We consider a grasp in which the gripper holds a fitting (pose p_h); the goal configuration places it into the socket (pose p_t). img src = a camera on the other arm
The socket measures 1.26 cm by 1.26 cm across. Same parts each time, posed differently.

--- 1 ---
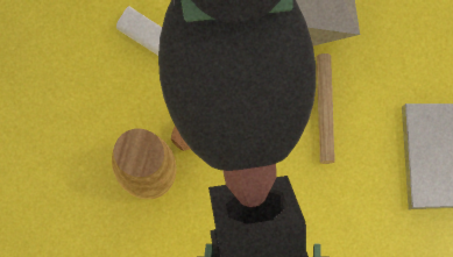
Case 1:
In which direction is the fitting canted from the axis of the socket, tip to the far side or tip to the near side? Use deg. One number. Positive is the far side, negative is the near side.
0.0
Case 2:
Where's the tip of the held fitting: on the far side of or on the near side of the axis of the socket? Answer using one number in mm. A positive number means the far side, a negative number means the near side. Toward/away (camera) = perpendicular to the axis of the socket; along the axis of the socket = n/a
0.1
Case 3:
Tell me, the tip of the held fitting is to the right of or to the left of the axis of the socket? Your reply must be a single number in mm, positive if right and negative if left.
-0.4
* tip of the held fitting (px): (252, 200)

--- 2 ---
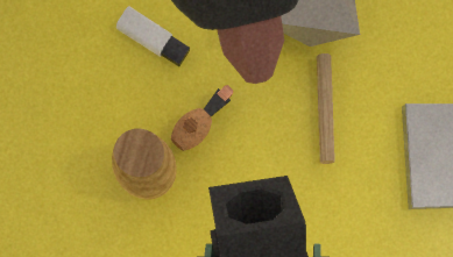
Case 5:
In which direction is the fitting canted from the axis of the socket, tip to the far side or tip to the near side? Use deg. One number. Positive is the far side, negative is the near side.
3.3
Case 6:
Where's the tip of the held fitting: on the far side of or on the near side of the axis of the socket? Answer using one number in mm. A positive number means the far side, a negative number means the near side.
-0.5
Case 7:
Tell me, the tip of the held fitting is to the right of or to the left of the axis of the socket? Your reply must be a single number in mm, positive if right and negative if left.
3.1
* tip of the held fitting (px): (258, 76)
